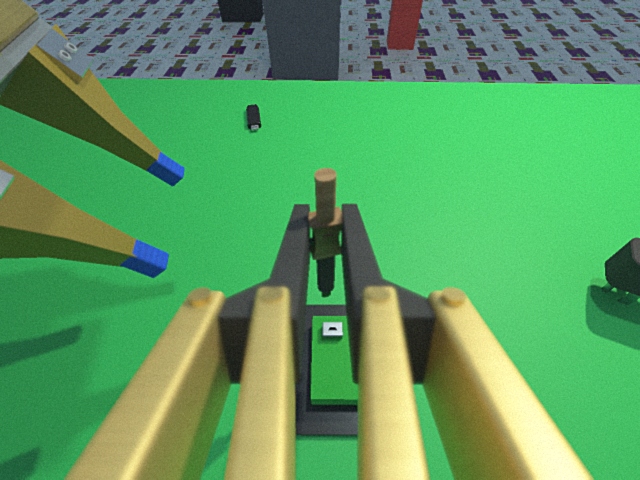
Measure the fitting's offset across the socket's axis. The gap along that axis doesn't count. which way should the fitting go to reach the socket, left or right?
right
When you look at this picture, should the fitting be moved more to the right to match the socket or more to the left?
right
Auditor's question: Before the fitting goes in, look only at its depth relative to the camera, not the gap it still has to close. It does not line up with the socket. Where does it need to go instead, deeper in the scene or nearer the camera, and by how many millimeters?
Deeper in the scene, 3.9 mm
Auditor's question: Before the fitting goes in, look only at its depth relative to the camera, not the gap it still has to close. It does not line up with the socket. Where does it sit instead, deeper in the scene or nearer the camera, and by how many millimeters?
Nearer the camera, 3.9 mm
